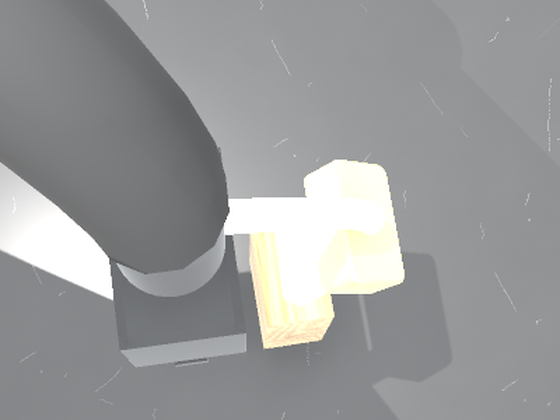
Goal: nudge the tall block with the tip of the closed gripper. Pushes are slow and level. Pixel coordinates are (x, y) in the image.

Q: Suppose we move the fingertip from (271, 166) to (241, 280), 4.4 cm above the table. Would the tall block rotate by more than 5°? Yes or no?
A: Yes
